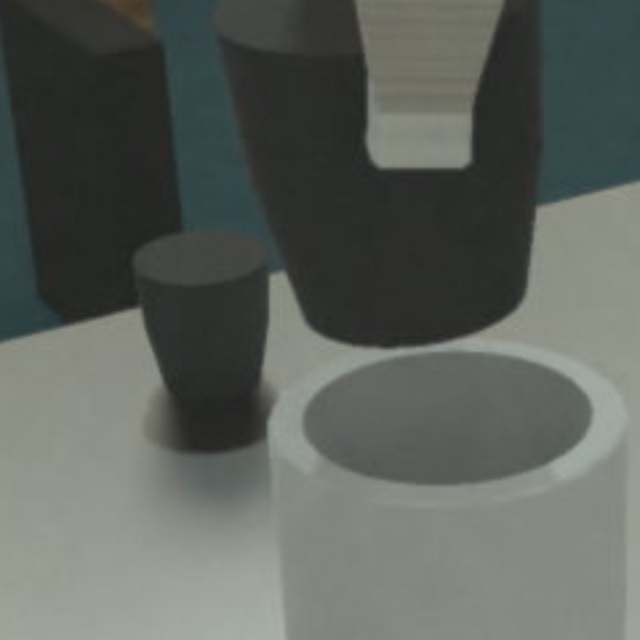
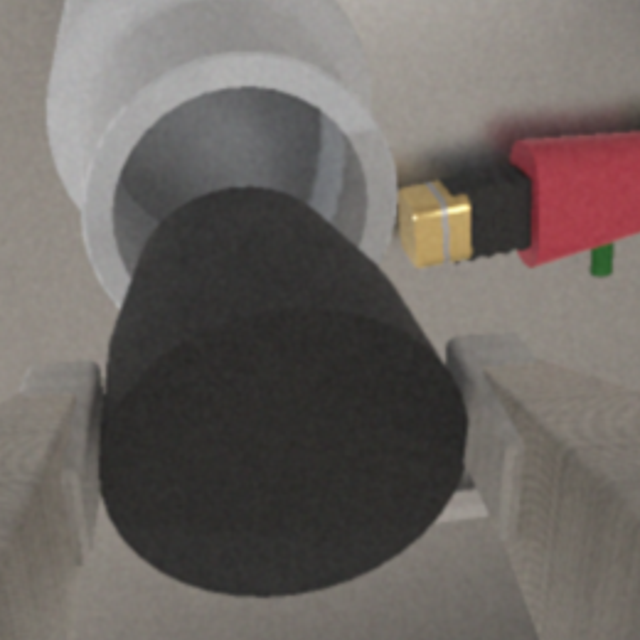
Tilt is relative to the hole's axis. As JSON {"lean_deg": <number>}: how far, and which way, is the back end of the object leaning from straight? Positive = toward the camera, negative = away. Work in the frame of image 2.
{"lean_deg": -4}
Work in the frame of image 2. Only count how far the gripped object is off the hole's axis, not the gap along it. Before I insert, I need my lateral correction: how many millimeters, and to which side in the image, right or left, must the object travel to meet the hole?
2.1 mm, right
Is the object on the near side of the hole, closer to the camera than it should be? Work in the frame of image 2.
No
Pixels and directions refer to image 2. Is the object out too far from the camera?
Yes
